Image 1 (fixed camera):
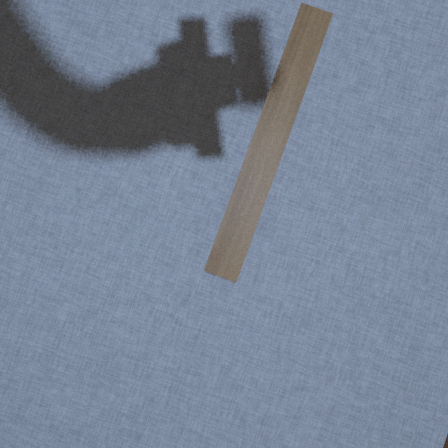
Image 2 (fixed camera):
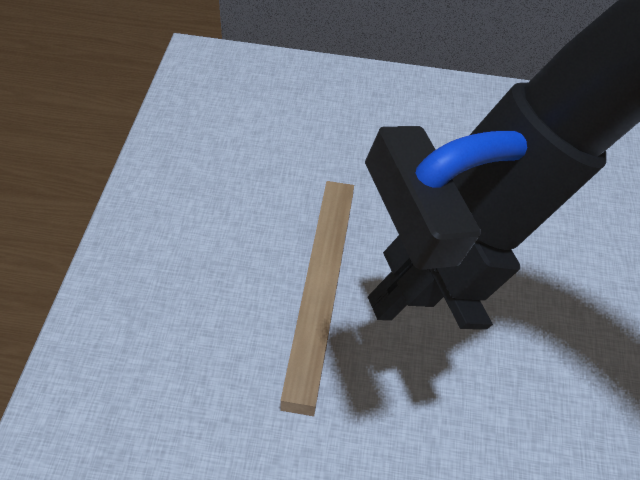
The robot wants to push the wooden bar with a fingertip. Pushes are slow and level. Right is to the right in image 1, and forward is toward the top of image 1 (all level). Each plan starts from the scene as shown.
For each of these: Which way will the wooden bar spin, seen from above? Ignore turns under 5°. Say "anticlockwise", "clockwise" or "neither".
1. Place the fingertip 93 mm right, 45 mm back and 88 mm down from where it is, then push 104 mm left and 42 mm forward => anticlockwise
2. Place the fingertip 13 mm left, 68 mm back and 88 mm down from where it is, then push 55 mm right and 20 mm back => anticlockwise
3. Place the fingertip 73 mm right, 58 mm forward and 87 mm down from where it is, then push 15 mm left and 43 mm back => neither
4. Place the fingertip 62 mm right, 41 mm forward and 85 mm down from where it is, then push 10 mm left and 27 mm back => neither
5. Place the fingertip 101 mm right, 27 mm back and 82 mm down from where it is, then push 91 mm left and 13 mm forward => anticlockwise
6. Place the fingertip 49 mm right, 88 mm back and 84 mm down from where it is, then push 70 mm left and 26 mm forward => clockwise
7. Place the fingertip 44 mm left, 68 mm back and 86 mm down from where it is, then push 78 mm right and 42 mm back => anticlockwise
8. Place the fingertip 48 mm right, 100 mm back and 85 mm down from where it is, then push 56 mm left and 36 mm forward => clockwise
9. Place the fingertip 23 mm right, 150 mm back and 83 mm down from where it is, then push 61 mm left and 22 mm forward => clockwise
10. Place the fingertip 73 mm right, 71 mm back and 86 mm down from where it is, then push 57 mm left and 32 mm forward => anticlockwise
